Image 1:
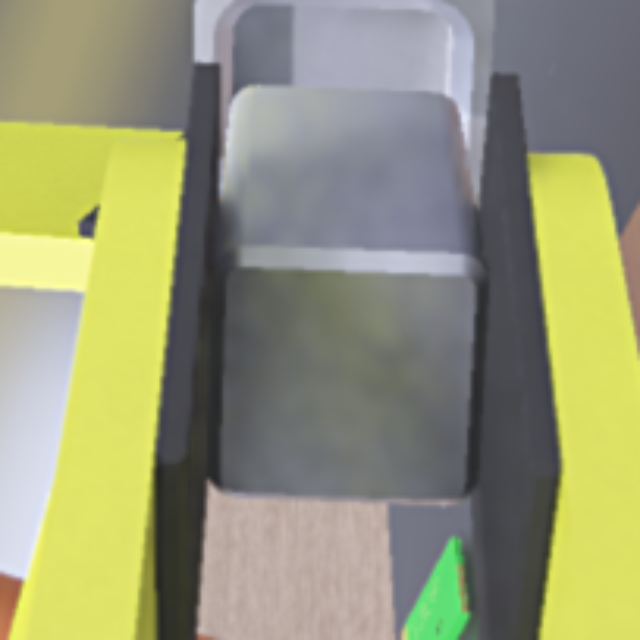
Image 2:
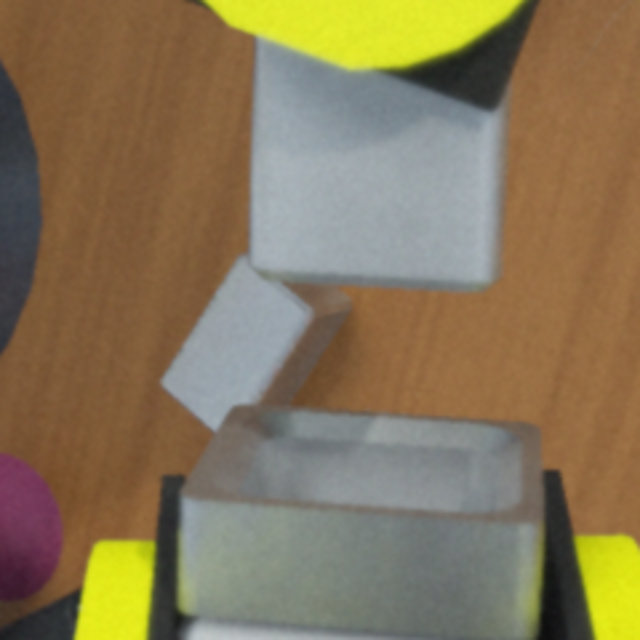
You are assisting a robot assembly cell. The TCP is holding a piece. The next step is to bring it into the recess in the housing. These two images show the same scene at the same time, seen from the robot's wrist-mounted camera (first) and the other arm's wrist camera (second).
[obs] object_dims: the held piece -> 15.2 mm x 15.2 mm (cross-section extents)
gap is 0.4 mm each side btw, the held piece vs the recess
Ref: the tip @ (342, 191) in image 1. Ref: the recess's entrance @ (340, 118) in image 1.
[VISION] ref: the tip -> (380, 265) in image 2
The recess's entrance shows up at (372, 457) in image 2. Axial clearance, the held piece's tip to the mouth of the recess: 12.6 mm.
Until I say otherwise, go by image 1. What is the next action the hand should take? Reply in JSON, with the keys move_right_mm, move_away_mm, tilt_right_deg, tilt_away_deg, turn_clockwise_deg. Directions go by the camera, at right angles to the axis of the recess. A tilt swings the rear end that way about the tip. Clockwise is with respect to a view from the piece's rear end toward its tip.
{"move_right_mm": 0.0, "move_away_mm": 0.0, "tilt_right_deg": 0, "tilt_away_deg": 0, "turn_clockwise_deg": 0}
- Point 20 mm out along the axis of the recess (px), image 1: (343, 240)
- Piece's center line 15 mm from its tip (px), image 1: (344, 297)
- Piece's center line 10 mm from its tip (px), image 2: (387, 108)
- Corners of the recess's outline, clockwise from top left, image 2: (266, 415), (499, 431), (497, 507), (229, 487)
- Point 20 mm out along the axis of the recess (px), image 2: (385, 149)
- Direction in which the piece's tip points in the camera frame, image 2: [-0.03, 0.99, 0.15]
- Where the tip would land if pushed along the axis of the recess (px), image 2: (372, 457)
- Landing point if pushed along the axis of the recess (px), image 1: (340, 118)
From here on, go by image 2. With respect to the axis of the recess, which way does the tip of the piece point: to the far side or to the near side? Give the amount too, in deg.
0 deg
